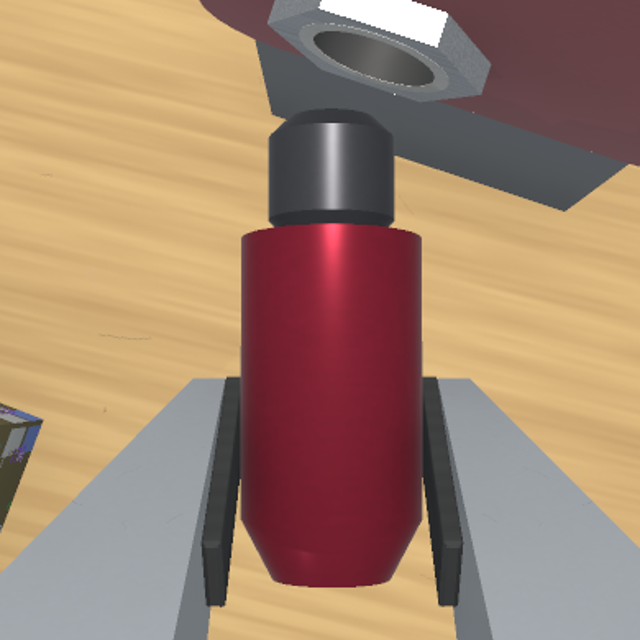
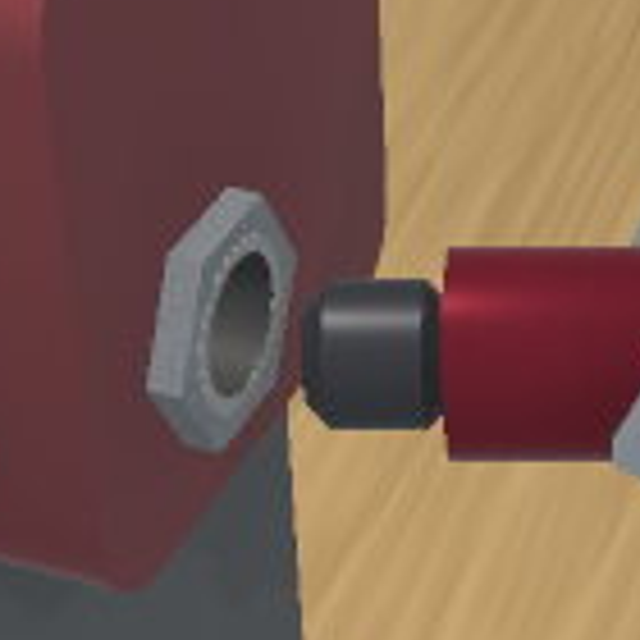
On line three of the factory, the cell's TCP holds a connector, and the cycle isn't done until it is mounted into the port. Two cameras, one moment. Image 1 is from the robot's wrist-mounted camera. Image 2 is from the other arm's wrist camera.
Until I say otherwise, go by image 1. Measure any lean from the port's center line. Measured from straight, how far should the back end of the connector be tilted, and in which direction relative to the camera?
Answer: 3°, away from the camera

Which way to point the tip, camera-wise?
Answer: Toward the camera.

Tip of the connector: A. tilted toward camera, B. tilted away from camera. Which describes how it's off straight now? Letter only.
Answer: B

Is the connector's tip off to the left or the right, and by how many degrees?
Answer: The left, 18°

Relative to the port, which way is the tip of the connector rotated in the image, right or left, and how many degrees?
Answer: Left, 18 degrees

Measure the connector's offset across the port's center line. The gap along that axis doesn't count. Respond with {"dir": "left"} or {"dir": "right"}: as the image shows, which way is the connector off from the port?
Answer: {"dir": "left"}

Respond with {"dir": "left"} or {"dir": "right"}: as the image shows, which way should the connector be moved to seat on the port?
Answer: {"dir": "right"}
